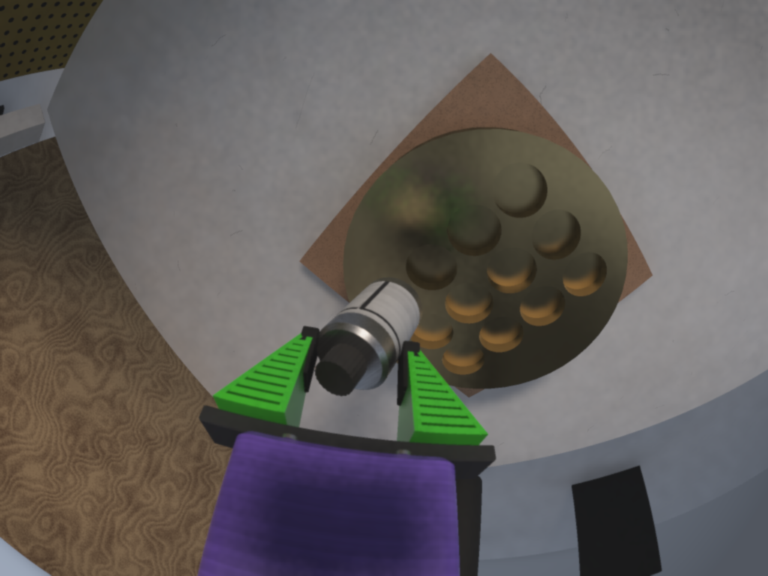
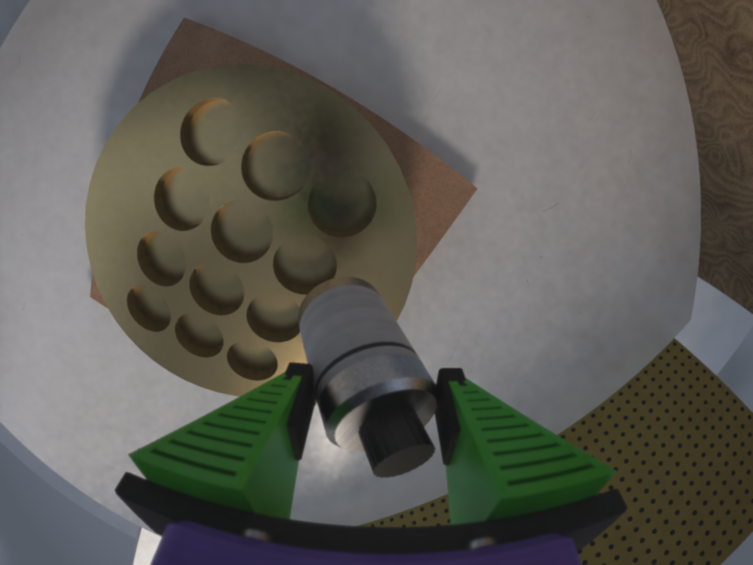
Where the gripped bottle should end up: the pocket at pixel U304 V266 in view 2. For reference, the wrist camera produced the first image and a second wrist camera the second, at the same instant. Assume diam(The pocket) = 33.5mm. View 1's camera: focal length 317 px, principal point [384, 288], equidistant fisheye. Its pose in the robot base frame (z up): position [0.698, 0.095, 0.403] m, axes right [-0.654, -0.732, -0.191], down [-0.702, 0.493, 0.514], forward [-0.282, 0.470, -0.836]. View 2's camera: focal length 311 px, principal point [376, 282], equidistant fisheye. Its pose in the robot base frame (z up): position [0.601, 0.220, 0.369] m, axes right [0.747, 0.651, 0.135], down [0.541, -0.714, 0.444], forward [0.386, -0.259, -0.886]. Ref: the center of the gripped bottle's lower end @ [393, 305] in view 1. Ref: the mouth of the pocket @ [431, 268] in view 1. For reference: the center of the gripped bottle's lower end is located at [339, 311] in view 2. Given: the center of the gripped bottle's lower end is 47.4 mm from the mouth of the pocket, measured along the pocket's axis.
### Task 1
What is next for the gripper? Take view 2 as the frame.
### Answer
Swing the gripped bottle's back end 12° to the left and 4° toward the viewer, pivoting on its leading end. Move the gripped bottle 16.5 mm to the left and 3.1 mm away from the viewer. Then slide it straight in.
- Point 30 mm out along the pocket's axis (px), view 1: [428, 292]
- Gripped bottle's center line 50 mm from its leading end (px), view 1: [350, 358]
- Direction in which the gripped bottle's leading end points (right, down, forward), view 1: [0.37, -0.38, 0.85]
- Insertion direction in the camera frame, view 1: [0.19, -0.51, 0.84]
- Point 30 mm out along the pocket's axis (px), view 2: [299, 294]
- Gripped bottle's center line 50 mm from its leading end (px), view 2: [385, 419]
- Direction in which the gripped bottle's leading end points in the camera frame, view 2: [-0.33, -0.51, 0.80]
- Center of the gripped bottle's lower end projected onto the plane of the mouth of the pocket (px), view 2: [336, 262]
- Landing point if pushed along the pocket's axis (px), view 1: [405, 264]
